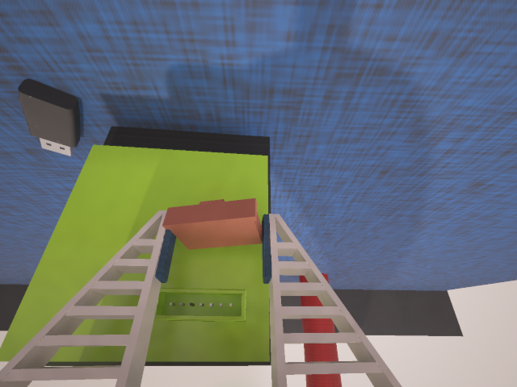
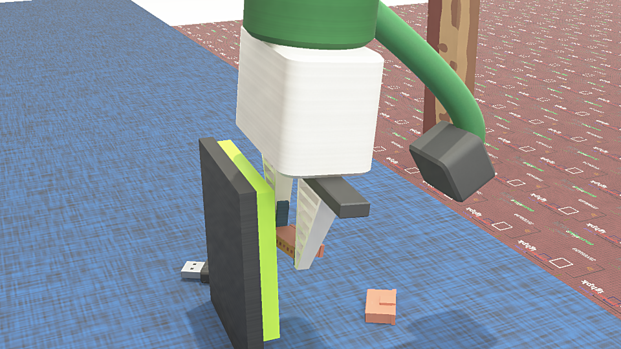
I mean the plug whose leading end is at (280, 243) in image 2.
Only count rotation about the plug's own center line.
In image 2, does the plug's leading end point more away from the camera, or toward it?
toward
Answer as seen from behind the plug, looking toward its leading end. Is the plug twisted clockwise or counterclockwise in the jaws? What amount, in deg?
clockwise, 2 degrees
